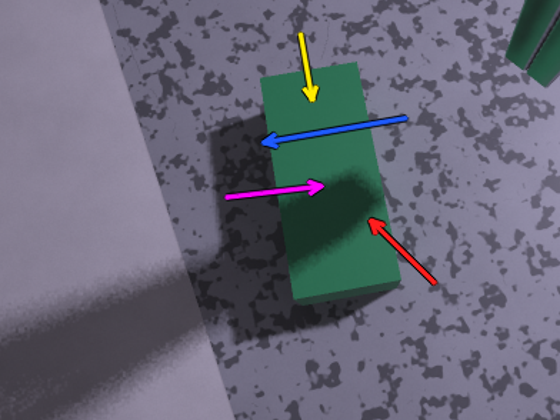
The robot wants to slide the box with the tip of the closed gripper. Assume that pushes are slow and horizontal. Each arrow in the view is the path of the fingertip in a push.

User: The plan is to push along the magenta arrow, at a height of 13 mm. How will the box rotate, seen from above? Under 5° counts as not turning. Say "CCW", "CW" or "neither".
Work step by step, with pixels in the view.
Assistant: The push goes from [227, 197] to [321, 186].
In the view, it goes mostly right.
The center of mass is at [329, 185].
The push's line passes through the center of mass.
Pushing right, through the center of mass, slides it with almost no turn.
Answer: neither
